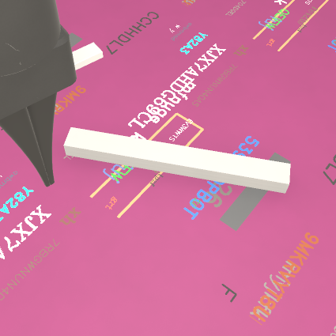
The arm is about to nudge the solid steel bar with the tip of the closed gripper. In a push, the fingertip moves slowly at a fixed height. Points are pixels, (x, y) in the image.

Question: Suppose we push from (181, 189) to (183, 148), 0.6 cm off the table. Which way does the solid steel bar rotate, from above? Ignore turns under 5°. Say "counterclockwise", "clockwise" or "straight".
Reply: counterclockwise
